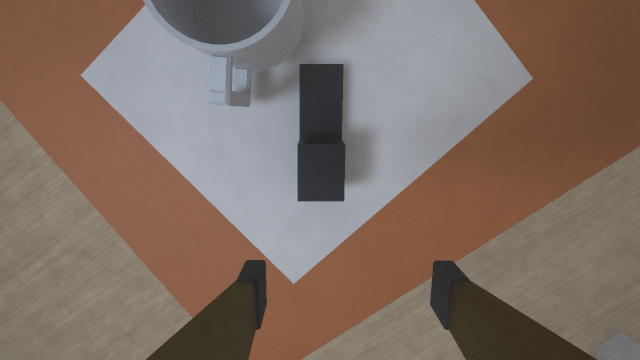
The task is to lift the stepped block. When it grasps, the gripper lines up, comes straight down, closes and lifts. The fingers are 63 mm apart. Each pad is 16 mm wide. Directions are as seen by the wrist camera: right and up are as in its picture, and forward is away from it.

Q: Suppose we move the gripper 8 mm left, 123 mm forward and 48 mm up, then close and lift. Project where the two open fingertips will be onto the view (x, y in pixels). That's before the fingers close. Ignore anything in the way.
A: (281, 168) and (365, 169)

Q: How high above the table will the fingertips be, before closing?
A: 37 mm

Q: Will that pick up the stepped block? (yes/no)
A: yes

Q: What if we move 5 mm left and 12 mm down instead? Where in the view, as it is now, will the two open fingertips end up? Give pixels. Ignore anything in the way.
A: (254, 314) and (419, 314)

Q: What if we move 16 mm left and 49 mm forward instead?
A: (250, 254) and (370, 255)

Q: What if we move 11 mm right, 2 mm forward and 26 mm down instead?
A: (295, 348) and (457, 348)
